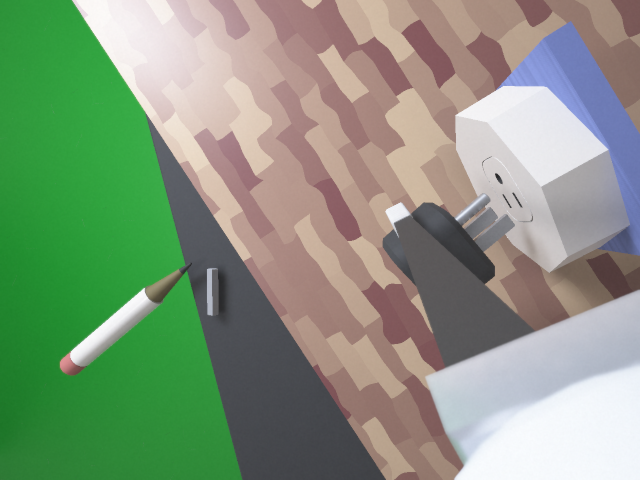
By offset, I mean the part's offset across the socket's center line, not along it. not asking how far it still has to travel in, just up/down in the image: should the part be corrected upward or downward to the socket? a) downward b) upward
b

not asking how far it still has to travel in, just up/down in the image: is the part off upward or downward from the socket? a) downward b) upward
a

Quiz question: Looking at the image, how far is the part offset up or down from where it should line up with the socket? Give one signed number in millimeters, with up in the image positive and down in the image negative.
-3.8 mm

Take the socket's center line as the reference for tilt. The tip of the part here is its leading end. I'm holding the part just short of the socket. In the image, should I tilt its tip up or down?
Down

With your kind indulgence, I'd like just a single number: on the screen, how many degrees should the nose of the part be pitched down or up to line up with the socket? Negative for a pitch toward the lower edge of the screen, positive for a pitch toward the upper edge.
-12°

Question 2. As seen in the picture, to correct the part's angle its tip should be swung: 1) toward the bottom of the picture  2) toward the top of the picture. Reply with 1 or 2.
1

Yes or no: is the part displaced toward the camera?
Yes

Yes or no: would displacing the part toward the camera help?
No

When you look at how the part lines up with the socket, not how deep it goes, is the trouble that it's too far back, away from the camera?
No
